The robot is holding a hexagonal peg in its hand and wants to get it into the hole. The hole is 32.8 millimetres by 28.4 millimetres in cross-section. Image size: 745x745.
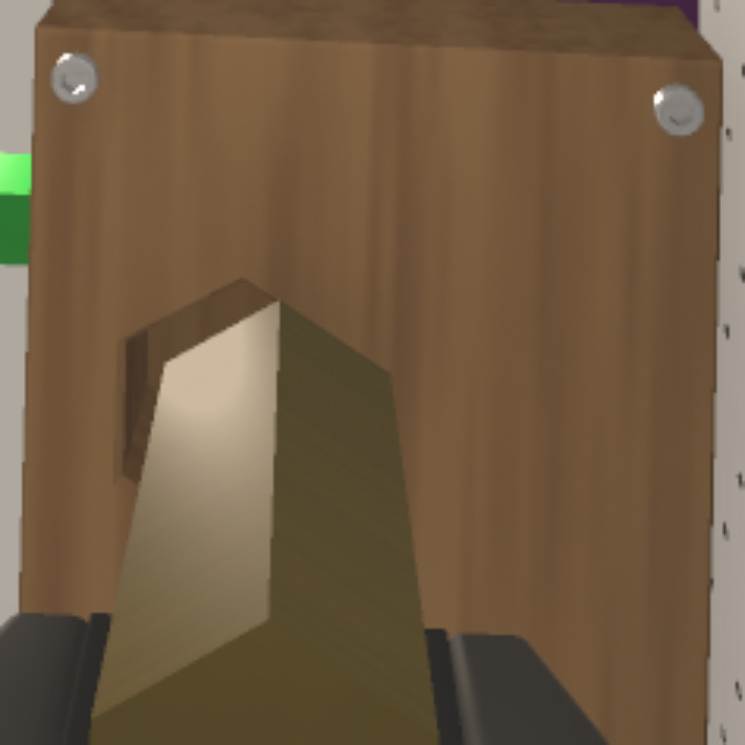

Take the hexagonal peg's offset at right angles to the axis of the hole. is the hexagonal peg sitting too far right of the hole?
yes
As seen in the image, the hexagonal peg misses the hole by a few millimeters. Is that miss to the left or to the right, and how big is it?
To the right, 4.4 mm
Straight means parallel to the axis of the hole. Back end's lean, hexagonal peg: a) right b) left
a
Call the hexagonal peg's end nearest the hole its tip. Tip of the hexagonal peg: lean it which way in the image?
Right
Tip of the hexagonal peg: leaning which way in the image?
Left
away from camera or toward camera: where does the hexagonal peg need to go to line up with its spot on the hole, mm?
away from camera, 7.2 mm
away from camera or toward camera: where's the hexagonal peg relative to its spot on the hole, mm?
toward camera, 7.2 mm
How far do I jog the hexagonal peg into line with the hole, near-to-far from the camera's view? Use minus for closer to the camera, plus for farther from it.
+7.2 mm
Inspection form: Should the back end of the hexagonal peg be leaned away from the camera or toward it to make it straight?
The back end should be leaned 5° away from the camera.
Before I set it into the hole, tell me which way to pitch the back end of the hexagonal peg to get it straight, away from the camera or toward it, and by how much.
Away from the camera by 5°
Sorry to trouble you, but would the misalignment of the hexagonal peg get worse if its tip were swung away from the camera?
Yes
